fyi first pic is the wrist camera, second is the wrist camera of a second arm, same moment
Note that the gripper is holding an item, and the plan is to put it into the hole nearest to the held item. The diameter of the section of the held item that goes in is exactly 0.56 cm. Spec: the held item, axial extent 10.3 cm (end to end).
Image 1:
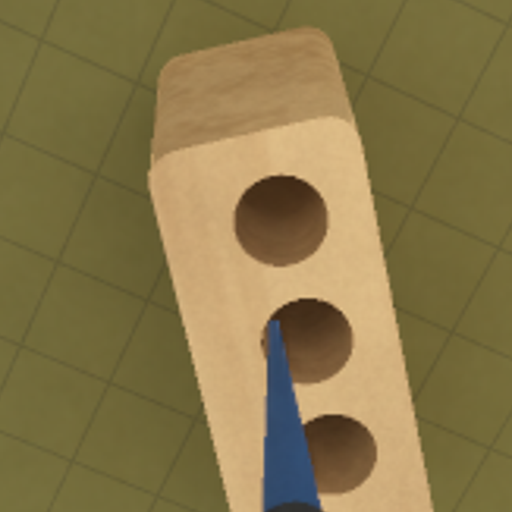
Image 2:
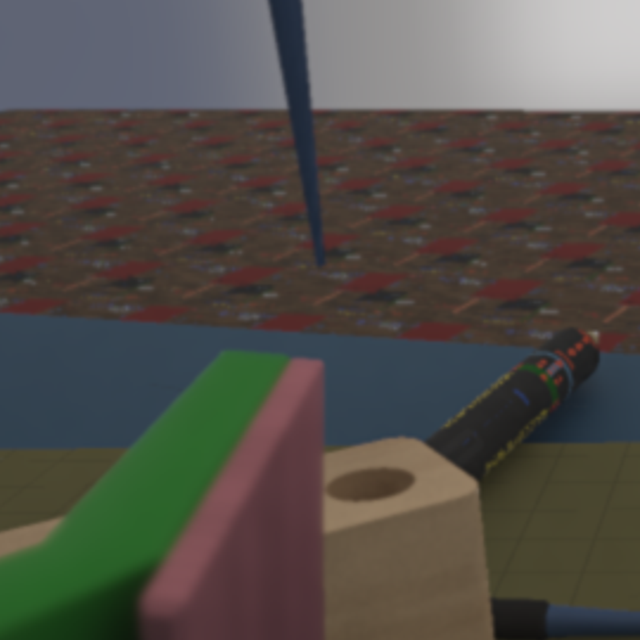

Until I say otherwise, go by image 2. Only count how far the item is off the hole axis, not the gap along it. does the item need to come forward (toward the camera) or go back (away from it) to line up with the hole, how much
forward, 1.6 mm
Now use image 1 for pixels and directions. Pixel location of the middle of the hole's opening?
(280, 221)
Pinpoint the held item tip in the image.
(274, 324)
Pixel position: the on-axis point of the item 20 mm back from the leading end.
(280, 397)
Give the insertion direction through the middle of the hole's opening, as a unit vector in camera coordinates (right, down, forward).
[0.00, -0.44, 0.90]
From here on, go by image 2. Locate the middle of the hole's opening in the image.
(370, 484)
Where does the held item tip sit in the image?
(321, 265)
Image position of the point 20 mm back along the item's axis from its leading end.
(299, 102)
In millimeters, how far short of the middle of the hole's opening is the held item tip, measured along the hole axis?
29.2 mm
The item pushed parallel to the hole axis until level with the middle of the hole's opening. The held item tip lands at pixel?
(350, 482)
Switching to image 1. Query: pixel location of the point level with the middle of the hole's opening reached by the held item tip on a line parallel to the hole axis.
(265, 239)
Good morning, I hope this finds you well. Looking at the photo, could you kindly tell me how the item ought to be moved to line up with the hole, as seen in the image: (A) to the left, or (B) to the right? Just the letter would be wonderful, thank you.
B
